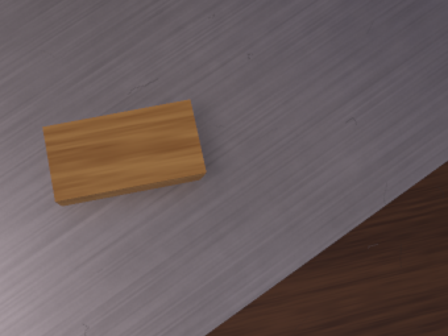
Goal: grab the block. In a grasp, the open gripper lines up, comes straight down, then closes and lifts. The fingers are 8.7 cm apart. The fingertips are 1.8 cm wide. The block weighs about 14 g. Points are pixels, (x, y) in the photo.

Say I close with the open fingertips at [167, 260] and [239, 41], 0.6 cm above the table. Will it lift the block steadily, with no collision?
No
